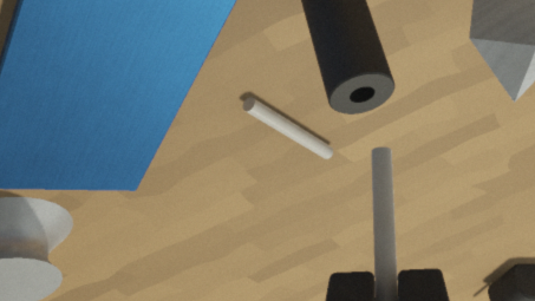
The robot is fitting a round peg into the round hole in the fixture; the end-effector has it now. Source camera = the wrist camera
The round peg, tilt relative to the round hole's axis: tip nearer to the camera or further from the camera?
Nearer
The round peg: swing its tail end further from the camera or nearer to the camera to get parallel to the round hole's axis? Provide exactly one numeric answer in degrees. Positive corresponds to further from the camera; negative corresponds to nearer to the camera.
-3
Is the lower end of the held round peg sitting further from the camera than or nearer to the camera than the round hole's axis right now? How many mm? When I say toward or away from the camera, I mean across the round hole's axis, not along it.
Nearer, 0.2 mm
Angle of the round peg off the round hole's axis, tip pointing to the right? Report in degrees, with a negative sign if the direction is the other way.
14
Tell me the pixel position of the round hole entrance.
[362, 94]
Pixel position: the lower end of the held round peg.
[381, 151]
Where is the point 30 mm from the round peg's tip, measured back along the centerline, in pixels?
[386, 287]
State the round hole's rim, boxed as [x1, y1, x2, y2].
[349, 86, 375, 102]
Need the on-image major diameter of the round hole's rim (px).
26 px
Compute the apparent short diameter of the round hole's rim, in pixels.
15 px
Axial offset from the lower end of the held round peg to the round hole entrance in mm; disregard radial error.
16.3 mm
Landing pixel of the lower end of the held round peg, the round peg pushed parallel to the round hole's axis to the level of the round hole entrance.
[363, 93]
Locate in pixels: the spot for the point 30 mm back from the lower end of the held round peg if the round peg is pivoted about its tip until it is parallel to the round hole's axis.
[420, 277]
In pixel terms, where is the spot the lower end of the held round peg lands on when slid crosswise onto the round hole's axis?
[379, 152]
